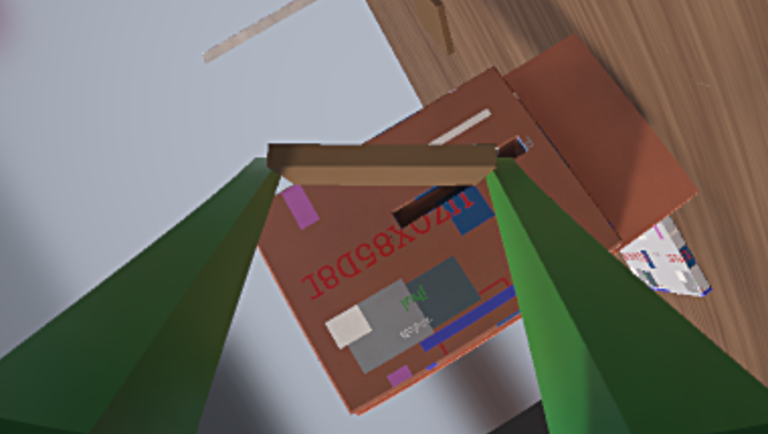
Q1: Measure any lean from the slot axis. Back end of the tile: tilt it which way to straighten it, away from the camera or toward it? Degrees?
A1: Away from the camera, 12°

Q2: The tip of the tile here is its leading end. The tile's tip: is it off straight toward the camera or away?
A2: Away, by 12°.

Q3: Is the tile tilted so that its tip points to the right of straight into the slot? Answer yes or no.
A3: no

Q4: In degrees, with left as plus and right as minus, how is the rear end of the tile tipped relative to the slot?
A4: -4°

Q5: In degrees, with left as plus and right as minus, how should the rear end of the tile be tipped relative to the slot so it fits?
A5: +4°

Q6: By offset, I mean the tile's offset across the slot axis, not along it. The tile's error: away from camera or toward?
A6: Toward the camera.

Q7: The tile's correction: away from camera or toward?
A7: Away from the camera.

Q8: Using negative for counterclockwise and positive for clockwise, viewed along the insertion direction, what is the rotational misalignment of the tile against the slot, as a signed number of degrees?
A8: +31°

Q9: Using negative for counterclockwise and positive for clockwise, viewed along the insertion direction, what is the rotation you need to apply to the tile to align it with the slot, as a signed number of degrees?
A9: -31°

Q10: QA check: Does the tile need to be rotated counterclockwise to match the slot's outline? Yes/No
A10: Yes

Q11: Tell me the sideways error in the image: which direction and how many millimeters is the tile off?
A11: Left, 22.0 mm

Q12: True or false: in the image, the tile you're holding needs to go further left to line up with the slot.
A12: False

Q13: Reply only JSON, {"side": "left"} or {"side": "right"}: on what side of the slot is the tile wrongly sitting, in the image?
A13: {"side": "left"}
